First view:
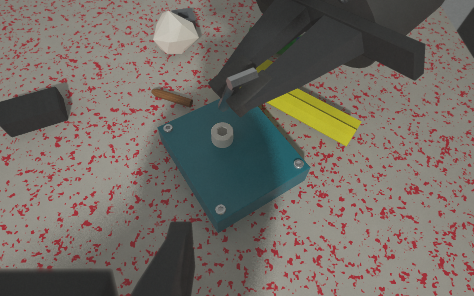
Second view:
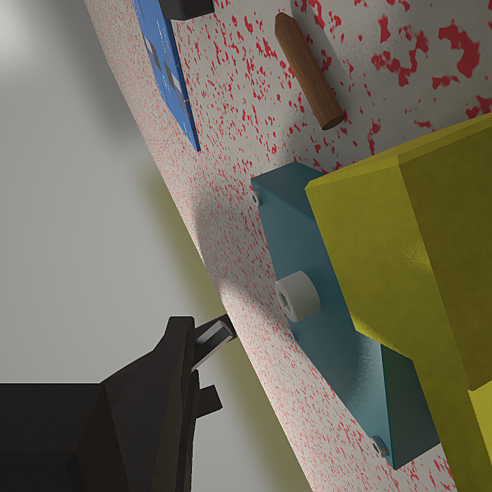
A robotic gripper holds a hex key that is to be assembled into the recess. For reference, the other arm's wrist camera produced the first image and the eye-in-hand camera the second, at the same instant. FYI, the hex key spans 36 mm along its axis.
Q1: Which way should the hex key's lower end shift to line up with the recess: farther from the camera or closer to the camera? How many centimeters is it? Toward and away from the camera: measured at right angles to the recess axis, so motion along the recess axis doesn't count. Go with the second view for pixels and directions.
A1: Farther, 0.29 cm
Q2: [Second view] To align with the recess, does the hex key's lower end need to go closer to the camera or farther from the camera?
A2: Farther
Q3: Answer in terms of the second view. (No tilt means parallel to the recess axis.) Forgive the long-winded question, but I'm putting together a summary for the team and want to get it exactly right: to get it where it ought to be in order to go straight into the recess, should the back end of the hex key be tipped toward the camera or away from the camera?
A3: Toward
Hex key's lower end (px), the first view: [222, 107]
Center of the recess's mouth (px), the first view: [222, 131]
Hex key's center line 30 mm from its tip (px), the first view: [233, 84]
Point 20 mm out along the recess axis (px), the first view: [222, 110]
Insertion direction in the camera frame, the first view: [-0.03, 0.53, 0.85]
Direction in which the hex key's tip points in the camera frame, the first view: [-0.22, 0.25, 0.94]
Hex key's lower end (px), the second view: [226, 327]
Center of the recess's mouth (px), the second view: [284, 302]
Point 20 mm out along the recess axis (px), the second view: [226, 329]
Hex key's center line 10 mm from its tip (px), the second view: [201, 349]
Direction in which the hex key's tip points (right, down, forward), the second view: [0.76, -0.65, 0.01]
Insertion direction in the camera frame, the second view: [0.90, -0.39, 0.20]
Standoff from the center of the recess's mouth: 1.99 cm
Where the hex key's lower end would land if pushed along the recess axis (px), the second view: [285, 300]
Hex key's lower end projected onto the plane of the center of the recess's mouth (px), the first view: [223, 127]
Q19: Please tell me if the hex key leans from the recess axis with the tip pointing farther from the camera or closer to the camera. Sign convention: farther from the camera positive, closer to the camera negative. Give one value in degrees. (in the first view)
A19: 18
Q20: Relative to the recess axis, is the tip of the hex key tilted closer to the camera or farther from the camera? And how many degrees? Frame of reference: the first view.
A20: Farther, 18°
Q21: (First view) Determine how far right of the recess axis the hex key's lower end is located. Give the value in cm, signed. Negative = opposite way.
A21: 0.05
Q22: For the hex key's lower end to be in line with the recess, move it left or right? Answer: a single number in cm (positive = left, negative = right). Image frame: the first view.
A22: 0.05
